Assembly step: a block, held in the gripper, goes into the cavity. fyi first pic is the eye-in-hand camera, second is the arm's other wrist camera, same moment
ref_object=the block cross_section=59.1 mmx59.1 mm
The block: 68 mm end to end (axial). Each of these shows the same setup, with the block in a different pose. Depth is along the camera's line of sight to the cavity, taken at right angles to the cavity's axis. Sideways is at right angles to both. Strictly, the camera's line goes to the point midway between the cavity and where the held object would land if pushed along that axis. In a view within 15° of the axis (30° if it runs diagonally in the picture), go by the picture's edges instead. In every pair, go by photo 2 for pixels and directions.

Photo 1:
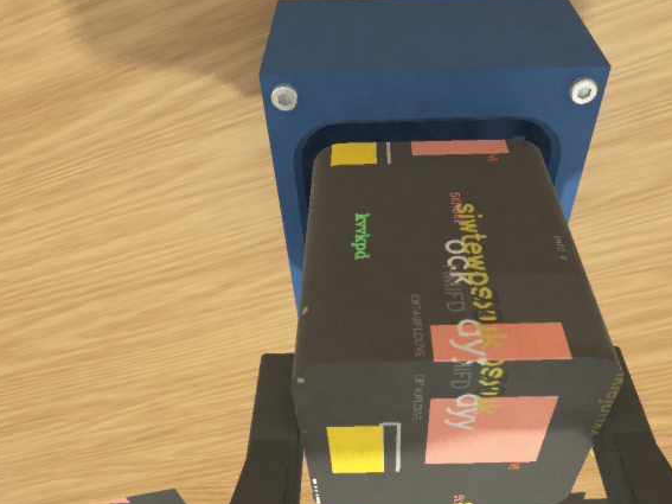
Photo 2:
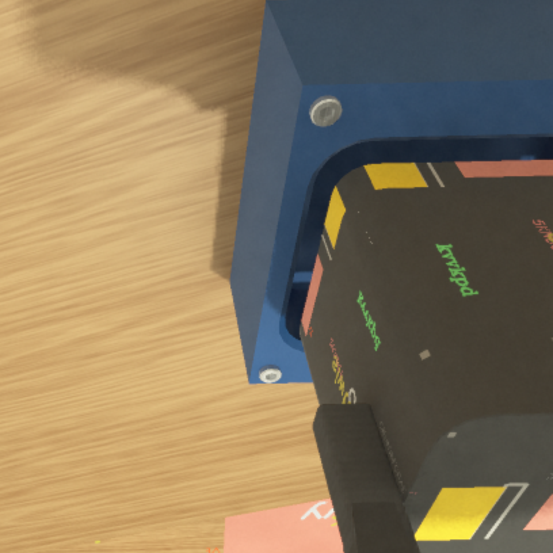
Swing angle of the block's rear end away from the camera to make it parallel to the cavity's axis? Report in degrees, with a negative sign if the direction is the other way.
0
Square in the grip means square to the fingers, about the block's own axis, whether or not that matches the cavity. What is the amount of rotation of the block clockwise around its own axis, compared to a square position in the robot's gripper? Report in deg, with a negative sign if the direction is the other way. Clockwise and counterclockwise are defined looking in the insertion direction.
0
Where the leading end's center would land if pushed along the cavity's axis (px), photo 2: [430, 258]

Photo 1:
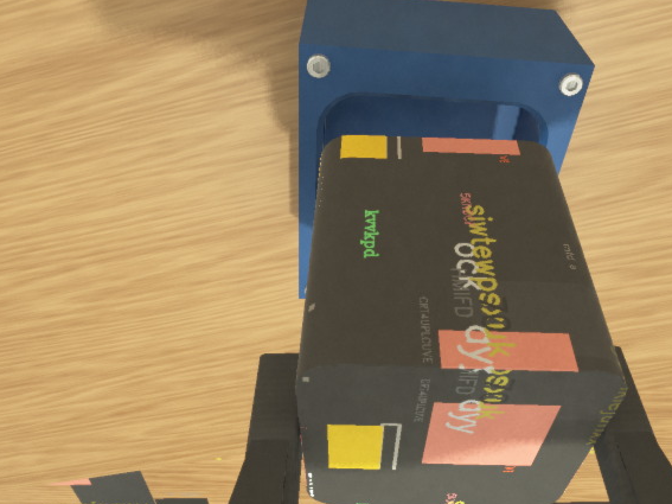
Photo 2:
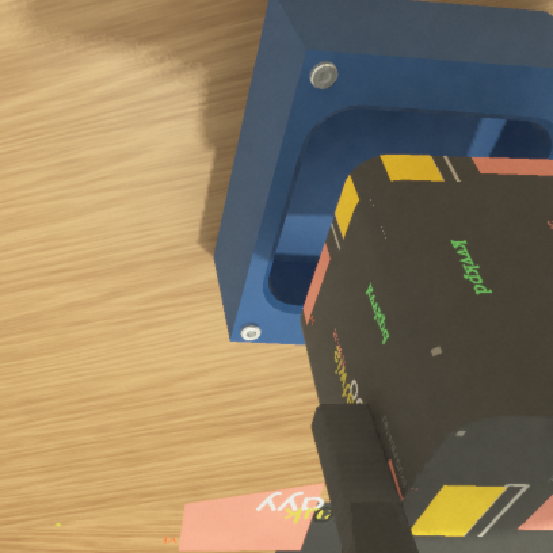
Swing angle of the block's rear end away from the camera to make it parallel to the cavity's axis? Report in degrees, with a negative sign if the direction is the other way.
-3
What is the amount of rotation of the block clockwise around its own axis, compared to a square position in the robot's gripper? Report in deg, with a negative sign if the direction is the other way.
3
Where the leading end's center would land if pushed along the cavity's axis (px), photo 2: [405, 201]
